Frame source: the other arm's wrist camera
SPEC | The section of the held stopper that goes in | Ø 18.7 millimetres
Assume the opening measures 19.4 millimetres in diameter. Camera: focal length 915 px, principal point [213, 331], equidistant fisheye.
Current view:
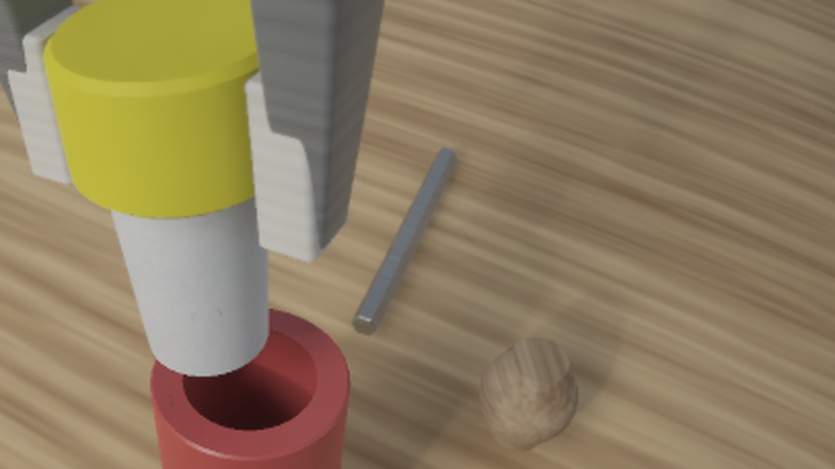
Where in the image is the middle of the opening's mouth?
[250, 376]
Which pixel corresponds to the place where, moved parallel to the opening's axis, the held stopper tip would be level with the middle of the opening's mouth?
[211, 378]
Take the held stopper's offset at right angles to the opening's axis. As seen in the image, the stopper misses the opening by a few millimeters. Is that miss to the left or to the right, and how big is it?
To the left, 5.5 mm
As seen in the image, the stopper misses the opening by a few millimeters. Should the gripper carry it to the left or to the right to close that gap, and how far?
To the right, 5.5 mm
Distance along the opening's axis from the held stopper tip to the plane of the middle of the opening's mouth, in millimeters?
9.7 mm
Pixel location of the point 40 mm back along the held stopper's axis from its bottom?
[170, 68]
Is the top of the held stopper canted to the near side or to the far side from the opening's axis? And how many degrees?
far side, 2.1°
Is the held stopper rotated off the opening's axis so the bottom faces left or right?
right
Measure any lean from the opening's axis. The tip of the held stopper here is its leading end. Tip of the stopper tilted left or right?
Right
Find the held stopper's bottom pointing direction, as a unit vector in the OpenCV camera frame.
[0.10, 0.71, 0.70]
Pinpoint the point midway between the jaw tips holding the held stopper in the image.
[179, 194]
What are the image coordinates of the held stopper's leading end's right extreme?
[268, 326]
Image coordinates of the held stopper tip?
[208, 331]
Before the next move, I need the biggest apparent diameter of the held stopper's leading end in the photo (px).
120 px
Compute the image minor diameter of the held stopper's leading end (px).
84 px
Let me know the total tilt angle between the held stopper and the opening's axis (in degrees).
3.8°
